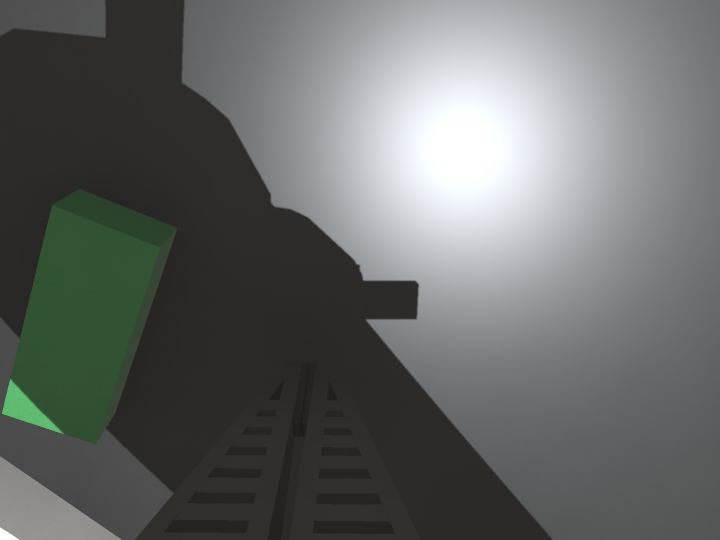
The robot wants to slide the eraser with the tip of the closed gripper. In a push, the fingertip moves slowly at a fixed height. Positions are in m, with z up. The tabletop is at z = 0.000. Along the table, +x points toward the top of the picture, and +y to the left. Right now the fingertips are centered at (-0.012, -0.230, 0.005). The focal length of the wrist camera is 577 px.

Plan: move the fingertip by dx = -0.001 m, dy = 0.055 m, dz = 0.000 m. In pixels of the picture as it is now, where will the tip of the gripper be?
(93, 371)

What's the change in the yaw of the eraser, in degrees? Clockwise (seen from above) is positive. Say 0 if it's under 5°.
27
